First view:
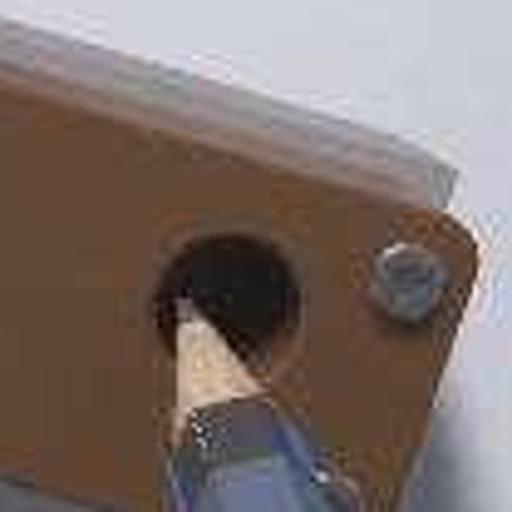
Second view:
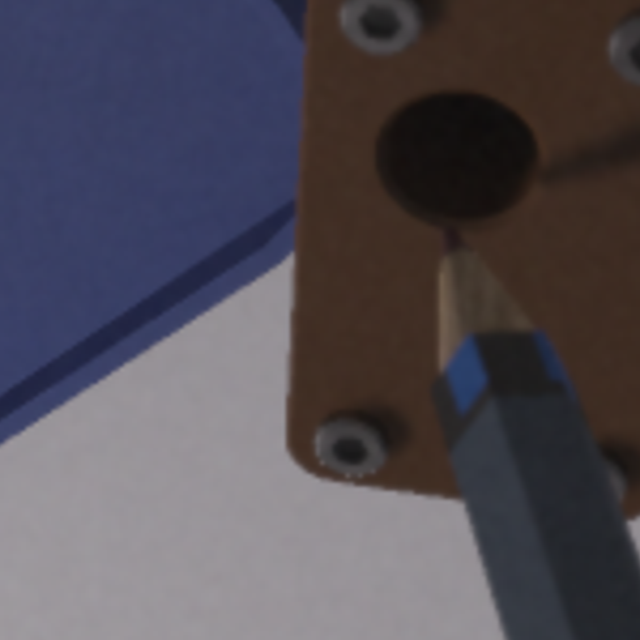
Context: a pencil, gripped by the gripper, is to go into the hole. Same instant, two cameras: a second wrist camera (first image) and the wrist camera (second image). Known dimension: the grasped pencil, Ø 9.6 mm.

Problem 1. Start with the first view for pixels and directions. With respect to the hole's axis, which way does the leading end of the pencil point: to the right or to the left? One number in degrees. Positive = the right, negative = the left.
-5
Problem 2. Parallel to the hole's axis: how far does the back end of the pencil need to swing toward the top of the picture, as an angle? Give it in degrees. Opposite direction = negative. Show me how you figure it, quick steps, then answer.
Leading end at (184, 303)
20 mm back along its center line: (228, 435)
If it were straight, that would be at (207, 347)
The difference has a component of 90.7 px toward the bottom of the picture
At about 14.32 px/mm, that's 90.7 / 14.32 = 6.3 mm
Its back end leans asin(6.3 / 20) = 18° that way, so its leading end points toward the top of the picture
Answer: +18
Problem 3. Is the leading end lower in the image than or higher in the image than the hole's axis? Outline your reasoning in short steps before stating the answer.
Leading end at (184, 303), hole at (229, 313)
Gap along the axis ≈ 3.2 mm
Pushed straight in, it lands at (180, 297)
Its miss has a component of 15.8 px toward the top of the picture
Scale that way ≈ 13.01 px/mm
Offset = 15.8 / 13.01 = 1.2 mm
Answer: higher
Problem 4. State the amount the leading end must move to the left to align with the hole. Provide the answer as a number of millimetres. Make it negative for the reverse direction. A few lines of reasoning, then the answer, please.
Leading end at (184, 303), hole at (229, 313)
Gap along the axis ≈ 3.2 mm
Pushed straight in, it lands at (180, 297)
Its miss has a component of 48.9 px to the left
Scale that way ≈ 13.02 px/mm
Offset = 48.9 / 13.02 = 3.8 mm
Answer: -3.8
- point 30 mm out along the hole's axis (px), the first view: (272, 382)
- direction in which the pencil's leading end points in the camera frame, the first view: [-0.04, -0.55, 0.84]
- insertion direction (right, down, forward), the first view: [0.05, -0.25, 0.97]
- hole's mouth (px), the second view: (460, 161)
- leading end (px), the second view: (448, 231)
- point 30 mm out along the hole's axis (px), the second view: (395, 429)
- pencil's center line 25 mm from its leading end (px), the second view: (508, 408)
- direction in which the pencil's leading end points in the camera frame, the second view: [-0.04, -0.55, 0.84]
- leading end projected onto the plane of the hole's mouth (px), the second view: (454, 206)
